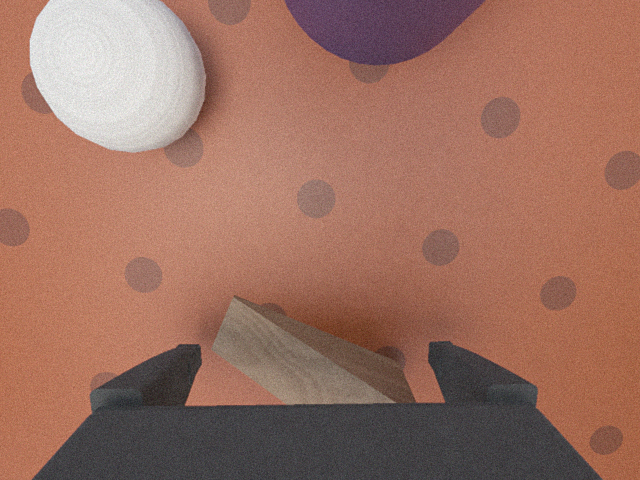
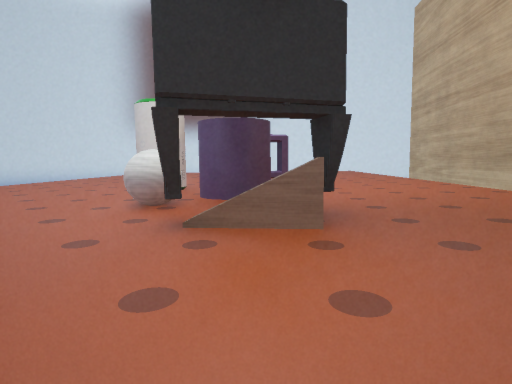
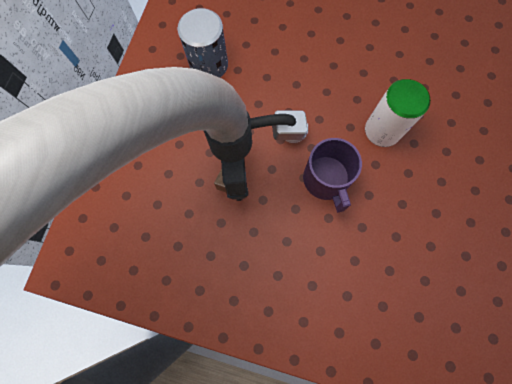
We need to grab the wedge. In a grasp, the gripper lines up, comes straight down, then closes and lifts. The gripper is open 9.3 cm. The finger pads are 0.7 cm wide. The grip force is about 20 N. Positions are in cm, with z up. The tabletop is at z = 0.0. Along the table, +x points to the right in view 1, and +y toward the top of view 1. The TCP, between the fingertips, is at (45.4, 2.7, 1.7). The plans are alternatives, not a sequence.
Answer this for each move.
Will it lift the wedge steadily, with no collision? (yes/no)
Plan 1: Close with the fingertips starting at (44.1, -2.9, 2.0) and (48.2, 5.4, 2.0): yes
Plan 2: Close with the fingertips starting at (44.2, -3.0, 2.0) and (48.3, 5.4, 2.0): yes
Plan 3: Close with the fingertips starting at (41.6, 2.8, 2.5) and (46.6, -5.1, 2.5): no
